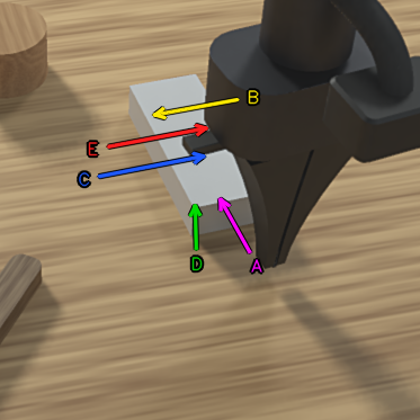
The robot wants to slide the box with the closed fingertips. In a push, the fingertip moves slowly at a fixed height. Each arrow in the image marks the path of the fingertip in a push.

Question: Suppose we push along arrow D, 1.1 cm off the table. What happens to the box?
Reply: It slides along with almost no turn.
